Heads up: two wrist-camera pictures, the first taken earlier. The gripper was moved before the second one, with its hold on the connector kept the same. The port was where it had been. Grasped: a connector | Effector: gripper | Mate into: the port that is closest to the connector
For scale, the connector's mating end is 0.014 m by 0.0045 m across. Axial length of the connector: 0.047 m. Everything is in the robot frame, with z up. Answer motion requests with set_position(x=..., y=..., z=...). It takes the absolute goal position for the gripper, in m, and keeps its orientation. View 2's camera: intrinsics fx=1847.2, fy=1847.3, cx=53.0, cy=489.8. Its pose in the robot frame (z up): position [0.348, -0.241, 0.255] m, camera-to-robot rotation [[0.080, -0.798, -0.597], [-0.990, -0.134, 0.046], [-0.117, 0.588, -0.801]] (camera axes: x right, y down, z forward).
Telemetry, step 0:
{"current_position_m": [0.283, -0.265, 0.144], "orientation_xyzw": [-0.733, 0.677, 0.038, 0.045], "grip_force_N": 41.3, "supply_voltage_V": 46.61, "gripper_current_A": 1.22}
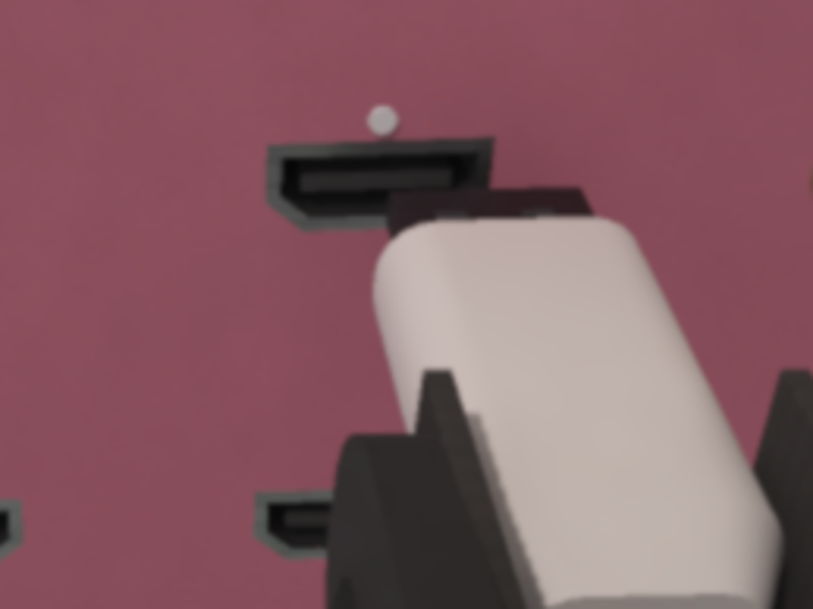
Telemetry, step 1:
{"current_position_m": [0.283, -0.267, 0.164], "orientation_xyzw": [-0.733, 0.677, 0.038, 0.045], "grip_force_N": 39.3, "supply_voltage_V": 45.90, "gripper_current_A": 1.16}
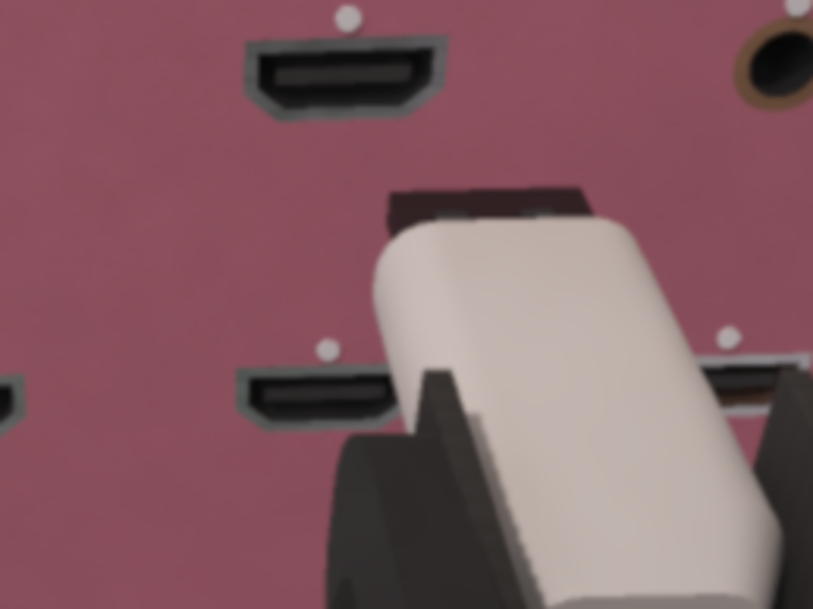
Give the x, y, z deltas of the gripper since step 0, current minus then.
[0.000, -0.002, 0.020]
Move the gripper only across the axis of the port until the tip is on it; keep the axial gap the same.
set_position(x=0.283, y=-0.260, z=0.165)
